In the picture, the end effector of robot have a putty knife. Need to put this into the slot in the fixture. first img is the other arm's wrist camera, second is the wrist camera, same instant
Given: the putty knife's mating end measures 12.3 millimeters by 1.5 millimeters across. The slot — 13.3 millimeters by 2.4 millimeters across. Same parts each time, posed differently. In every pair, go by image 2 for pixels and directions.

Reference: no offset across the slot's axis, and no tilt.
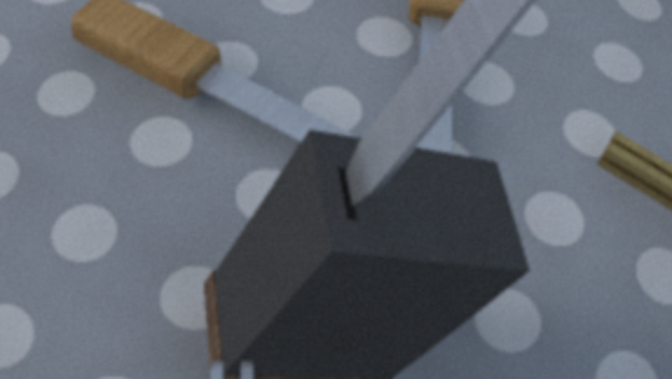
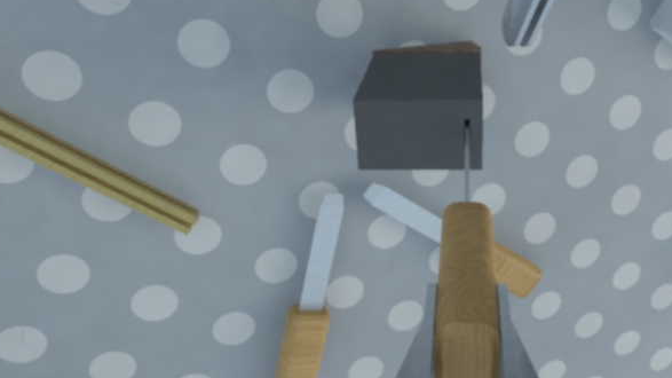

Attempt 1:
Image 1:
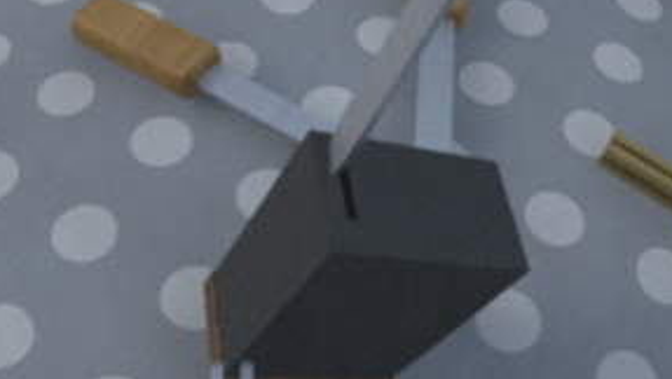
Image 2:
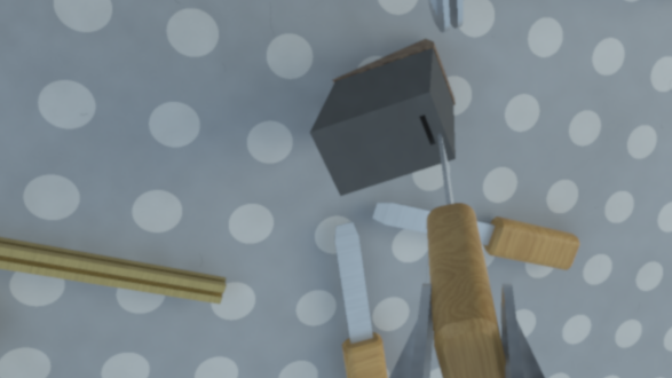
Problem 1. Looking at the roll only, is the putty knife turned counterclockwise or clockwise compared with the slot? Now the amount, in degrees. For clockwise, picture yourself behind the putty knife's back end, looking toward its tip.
8.1° clockwise
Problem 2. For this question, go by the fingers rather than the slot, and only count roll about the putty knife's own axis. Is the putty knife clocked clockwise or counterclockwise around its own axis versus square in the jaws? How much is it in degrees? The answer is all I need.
10.7° counterclockwise
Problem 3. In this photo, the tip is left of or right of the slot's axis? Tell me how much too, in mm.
5.8 mm right
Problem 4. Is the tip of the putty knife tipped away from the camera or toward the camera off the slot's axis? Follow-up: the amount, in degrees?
1.1° away
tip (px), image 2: (441, 142)
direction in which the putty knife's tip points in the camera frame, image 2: [-0.09, -0.41, 0.91]
